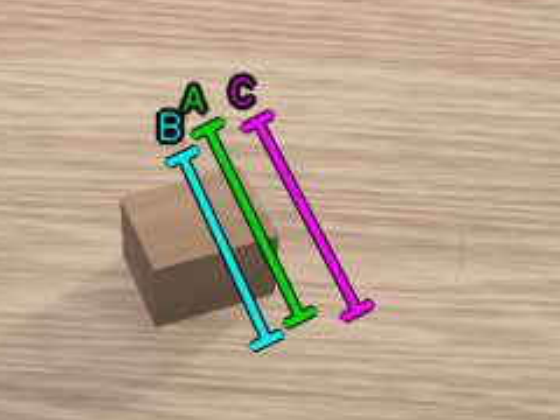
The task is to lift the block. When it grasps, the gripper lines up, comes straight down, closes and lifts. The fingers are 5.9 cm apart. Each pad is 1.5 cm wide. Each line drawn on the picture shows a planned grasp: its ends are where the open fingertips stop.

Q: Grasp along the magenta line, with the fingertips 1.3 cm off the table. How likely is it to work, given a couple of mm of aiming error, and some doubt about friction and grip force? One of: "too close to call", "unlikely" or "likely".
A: unlikely
